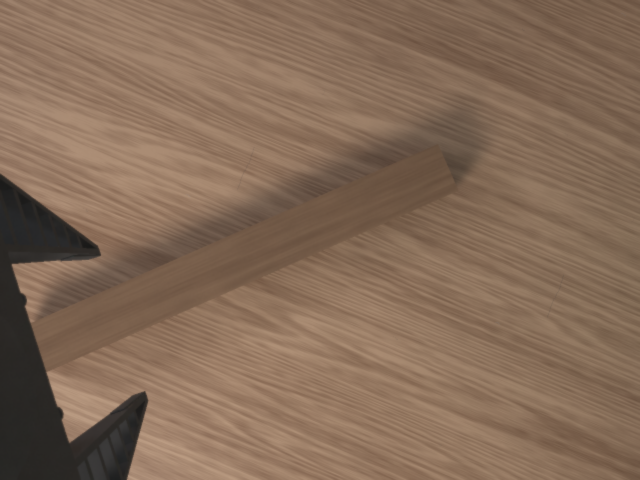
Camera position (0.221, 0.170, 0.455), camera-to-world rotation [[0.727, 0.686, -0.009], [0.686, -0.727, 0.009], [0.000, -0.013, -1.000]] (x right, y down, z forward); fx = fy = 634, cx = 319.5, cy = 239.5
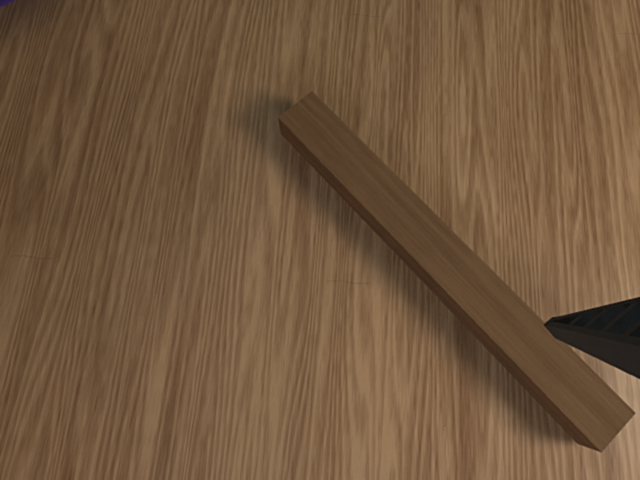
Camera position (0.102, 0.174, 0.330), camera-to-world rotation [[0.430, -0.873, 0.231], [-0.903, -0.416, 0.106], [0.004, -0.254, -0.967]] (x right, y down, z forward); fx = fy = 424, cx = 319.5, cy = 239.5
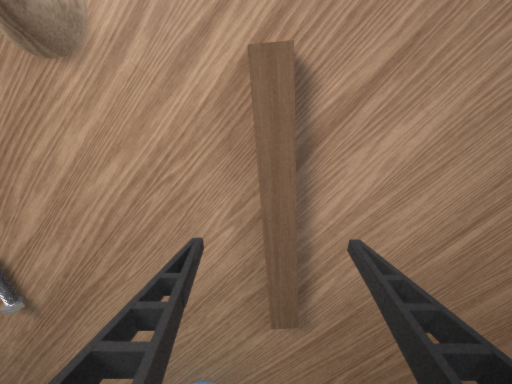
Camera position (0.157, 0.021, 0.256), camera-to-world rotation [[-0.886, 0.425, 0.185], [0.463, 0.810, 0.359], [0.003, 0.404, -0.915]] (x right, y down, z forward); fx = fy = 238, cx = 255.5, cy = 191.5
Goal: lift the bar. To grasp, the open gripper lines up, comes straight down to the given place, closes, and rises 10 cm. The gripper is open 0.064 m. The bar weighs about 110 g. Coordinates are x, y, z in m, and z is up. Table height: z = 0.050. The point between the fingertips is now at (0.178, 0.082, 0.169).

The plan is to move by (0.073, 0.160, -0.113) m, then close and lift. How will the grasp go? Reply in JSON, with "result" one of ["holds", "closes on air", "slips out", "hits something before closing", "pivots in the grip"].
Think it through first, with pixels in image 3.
Open fingertips: (243, 309) and (298, 309)
Their height above the table: 0.006 m
Way in: clear.
The fingers overlap it by 0.016 m from their tips.
Width at the pads: 0.030 m
Once gripped, the pads press on it head-on.
Weight: about 110 g
Center of mass: (278, 217), 0.128 m horizontally from the middle of where it's gripped
The pads can hold that.
Answer: {"result": "holds"}

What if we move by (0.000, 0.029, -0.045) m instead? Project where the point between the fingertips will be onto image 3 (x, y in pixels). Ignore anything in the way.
(289, 234)

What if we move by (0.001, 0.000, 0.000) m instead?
(274, 244)
